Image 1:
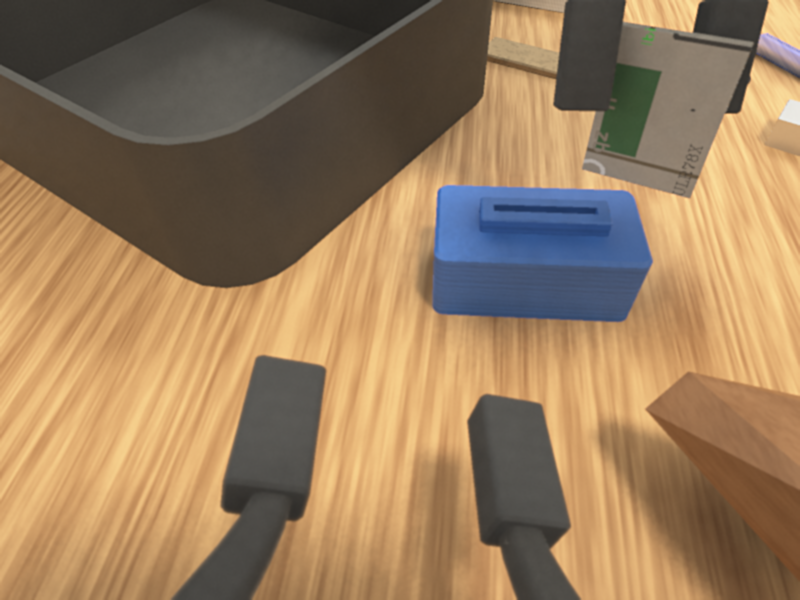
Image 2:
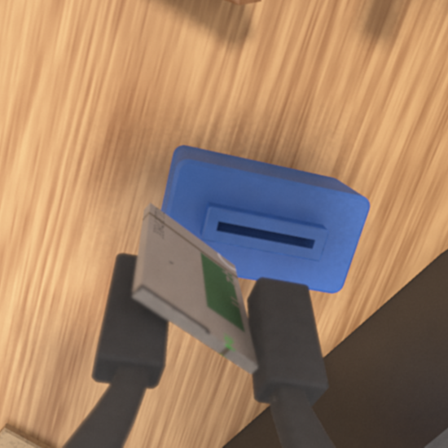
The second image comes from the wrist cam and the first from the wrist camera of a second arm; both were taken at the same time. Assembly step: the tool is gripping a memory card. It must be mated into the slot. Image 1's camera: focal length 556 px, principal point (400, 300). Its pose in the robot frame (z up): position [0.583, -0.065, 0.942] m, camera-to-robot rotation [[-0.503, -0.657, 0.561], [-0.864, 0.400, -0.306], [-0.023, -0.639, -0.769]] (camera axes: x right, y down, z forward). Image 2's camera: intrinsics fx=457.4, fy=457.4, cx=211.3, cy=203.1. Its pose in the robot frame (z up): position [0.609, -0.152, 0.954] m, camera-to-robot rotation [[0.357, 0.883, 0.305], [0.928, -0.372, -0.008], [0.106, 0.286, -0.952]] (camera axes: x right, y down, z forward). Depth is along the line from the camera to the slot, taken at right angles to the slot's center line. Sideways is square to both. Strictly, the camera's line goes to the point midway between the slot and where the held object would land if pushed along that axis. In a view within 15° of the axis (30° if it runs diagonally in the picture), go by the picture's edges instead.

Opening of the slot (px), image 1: (545, 209)
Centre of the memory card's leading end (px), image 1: (634, 181)
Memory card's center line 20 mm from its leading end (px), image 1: (662, 95)
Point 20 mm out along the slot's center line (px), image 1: (562, 136)
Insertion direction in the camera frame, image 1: [0.02, 0.64, 0.77]
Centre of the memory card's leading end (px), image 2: (190, 238)
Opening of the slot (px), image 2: (266, 235)
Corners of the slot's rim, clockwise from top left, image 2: (218, 221), (315, 239), (312, 249), (216, 230)
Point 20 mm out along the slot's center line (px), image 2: (288, 271)
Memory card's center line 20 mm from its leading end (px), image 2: (195, 289)
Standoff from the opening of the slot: 8 mm
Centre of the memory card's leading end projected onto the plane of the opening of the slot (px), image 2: (188, 226)
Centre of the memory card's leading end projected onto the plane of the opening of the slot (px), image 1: (625, 207)
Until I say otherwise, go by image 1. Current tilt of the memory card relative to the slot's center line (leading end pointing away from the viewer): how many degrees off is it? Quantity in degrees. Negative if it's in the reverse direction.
-6
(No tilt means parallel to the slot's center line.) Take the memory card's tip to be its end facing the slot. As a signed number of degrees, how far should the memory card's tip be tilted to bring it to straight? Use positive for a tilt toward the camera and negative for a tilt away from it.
-6°
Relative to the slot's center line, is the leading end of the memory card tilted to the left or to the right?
Right
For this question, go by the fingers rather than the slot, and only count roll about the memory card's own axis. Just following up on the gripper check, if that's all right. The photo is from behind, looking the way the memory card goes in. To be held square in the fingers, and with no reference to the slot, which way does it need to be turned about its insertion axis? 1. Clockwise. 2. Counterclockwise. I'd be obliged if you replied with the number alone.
2
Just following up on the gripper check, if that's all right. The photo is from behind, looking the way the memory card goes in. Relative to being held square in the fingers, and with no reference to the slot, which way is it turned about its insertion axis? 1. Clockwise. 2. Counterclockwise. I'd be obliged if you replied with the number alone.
1
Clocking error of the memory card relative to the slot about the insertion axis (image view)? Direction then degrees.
CW 28 deg
